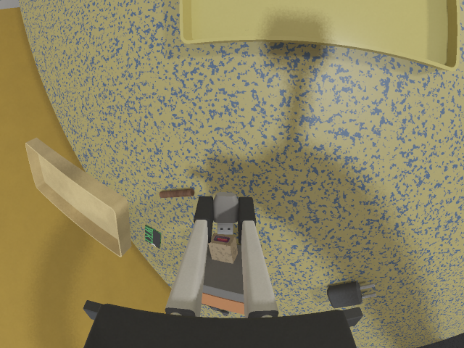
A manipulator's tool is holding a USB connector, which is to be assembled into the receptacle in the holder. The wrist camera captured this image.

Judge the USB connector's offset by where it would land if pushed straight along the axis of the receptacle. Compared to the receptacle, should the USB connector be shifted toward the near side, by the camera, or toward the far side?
Toward the far side, 19 mm.
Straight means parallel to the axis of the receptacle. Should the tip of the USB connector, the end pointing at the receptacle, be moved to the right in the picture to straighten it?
Yes
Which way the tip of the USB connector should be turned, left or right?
It should be turned to the right.
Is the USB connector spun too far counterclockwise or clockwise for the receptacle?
Counterclockwise
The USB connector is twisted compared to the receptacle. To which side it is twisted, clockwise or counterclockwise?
Counterclockwise
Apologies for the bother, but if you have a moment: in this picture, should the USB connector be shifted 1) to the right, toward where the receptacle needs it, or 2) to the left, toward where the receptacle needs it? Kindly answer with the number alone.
2
